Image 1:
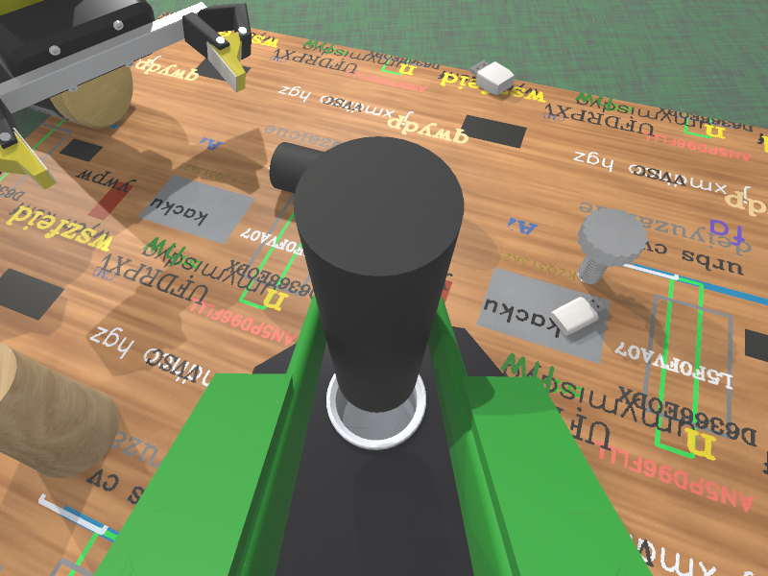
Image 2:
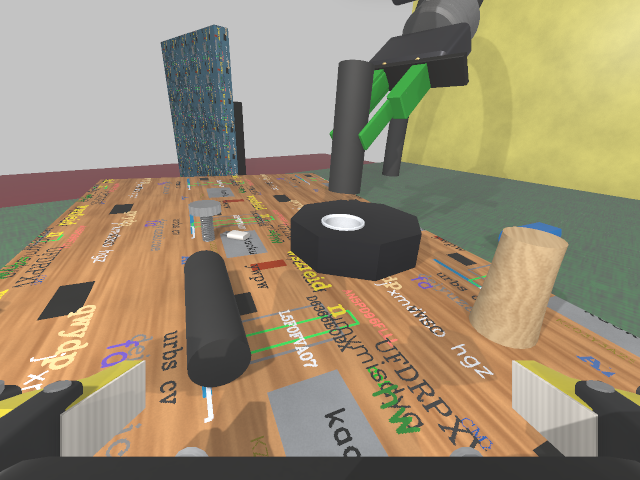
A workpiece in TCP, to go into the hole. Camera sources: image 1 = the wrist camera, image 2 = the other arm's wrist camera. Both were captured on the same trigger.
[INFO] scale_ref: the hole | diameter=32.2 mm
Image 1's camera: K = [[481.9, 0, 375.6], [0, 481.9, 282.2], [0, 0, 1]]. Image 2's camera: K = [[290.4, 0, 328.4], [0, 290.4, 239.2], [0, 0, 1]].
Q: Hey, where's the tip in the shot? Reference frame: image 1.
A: [376, 371]

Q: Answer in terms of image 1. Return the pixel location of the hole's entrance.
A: [376, 396]

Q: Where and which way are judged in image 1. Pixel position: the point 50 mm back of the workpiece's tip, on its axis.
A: [377, 314]

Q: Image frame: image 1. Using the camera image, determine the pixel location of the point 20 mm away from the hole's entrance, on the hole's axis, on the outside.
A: [373, 378]

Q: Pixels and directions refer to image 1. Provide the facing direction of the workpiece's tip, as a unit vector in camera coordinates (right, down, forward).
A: [0.00, 0.45, 0.89]

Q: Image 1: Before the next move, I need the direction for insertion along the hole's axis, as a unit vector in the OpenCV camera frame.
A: [0.04, 0.53, 0.85]

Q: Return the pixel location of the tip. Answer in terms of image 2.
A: [344, 191]

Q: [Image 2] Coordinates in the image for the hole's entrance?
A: [343, 220]

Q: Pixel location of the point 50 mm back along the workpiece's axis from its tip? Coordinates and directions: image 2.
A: [350, 130]

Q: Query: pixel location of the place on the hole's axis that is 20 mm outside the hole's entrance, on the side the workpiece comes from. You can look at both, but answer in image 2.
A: [344, 199]

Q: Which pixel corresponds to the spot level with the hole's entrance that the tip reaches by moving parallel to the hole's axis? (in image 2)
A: [341, 220]

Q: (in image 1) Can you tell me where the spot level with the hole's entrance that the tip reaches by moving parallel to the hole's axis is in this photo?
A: [379, 396]

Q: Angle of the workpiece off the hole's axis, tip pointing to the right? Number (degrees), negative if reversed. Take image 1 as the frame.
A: -2

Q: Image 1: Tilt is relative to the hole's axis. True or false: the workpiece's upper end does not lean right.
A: false

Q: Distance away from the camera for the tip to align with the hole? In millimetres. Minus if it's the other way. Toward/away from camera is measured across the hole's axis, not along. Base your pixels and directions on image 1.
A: 0.2

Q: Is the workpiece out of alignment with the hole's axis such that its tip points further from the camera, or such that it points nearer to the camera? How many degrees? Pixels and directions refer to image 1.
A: Further, 5°
